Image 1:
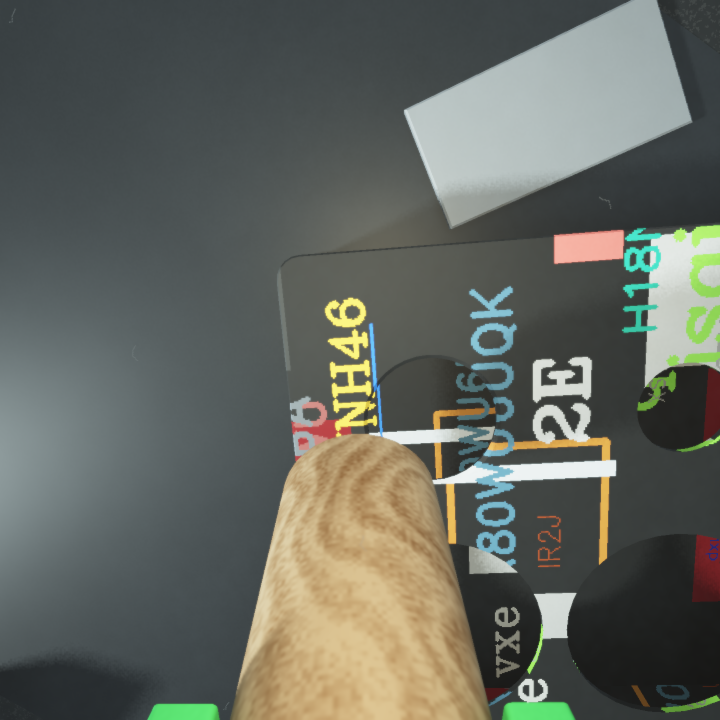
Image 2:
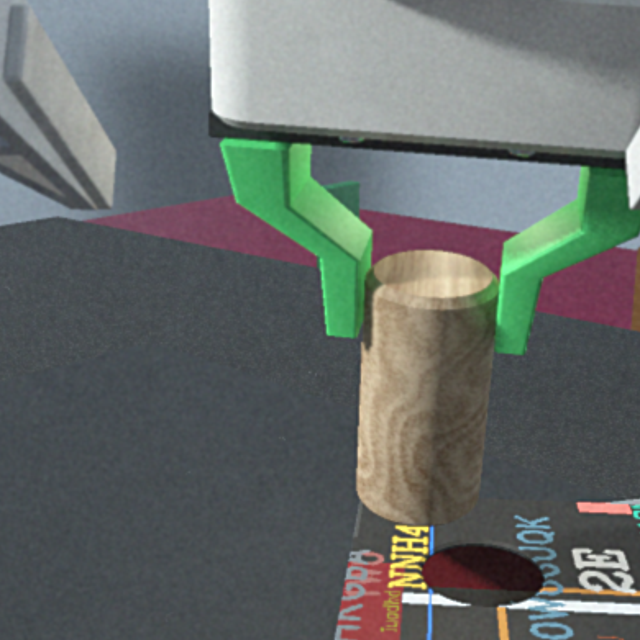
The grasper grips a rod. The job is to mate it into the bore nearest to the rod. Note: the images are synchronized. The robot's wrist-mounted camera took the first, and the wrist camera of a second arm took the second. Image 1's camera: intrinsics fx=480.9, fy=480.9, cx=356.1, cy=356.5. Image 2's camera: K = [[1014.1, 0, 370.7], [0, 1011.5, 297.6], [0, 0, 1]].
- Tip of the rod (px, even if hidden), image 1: (359, 494)
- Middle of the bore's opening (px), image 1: (431, 421)
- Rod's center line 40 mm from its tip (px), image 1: (360, 685)
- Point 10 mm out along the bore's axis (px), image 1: (436, 435)
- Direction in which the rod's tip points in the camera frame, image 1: [0.00, -0.36, 0.93]
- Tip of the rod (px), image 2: (417, 494)
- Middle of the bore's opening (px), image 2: (482, 571)
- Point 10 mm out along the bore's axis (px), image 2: (484, 537)
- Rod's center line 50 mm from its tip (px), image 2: (429, 317)
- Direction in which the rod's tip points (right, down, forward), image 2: [-0.04, 0.91, 0.42]
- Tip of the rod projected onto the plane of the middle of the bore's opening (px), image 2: (415, 580)
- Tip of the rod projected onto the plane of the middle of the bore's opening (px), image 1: (363, 448)
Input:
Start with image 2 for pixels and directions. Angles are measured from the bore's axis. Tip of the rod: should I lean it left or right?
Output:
Right.
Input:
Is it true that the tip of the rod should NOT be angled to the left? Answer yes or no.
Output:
yes
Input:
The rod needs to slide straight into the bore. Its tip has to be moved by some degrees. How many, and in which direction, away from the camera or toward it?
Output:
10 degrees, toward the camera.
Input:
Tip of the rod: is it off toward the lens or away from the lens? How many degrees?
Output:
Away from the lens, 10°
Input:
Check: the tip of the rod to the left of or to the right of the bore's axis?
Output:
Left
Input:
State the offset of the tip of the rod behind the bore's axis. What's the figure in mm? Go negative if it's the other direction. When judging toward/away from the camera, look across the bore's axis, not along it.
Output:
-6.7
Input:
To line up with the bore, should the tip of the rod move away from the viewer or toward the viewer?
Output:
Away
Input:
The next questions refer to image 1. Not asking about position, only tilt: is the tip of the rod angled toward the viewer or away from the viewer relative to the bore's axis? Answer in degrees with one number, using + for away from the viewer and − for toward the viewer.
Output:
-10
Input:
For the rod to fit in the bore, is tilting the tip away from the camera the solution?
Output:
Yes
